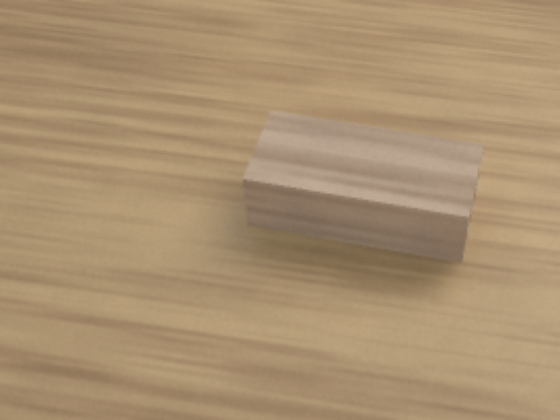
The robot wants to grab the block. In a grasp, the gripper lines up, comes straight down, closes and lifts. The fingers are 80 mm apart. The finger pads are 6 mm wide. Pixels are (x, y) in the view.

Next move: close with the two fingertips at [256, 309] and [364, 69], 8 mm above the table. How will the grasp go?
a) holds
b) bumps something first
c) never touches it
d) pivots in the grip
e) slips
a
